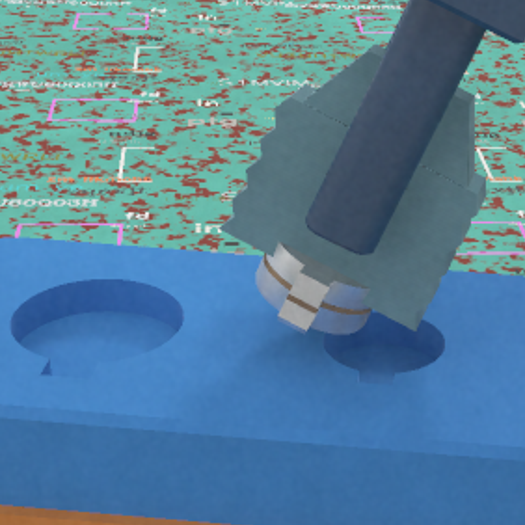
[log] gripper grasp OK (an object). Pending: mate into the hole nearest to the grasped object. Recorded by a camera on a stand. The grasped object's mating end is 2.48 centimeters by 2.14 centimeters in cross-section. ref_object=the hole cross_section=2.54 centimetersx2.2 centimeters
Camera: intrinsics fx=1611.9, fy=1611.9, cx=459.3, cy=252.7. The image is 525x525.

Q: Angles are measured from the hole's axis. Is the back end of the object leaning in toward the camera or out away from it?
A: away
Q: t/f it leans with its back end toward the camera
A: false
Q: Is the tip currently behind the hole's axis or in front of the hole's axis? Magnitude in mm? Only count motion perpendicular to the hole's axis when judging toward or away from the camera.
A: 2 mm behind
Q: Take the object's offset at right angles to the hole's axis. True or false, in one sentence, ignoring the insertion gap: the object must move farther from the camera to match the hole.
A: False, it must not move farther from the camera.
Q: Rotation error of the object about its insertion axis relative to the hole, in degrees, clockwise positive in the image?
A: +6
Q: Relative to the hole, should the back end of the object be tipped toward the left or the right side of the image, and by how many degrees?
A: Toward the left side, 24 degrees
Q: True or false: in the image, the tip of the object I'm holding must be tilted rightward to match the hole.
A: True
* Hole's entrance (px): (384,341)
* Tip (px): (308,301)
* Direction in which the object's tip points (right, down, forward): [-0.44, 0.84, 0.32]
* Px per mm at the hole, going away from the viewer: 2.8
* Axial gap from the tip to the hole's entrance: 7 mm
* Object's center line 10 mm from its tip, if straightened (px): (308,251)
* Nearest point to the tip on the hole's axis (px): (385,309)
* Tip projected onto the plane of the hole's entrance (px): (308,334)
